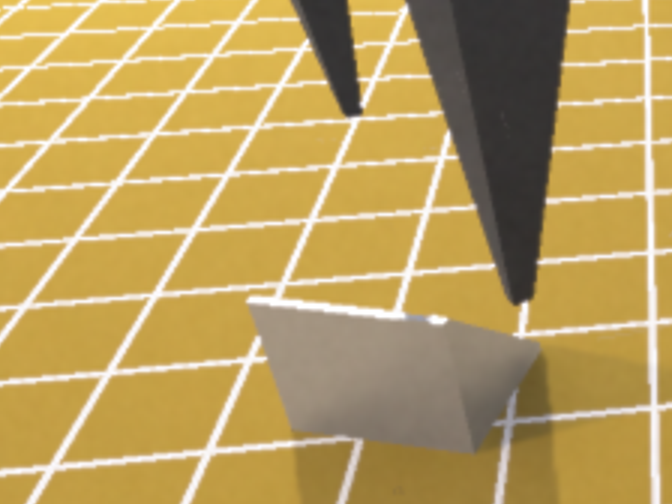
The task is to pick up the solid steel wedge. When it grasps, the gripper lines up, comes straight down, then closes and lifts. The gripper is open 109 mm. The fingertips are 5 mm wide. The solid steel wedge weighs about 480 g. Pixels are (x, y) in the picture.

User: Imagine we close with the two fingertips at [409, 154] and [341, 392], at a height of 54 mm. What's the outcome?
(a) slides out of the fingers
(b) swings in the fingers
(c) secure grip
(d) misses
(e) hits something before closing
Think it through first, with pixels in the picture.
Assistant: Way in: clear.
Between the pads: nothing. They close 10 mm short of it.
Answer: d
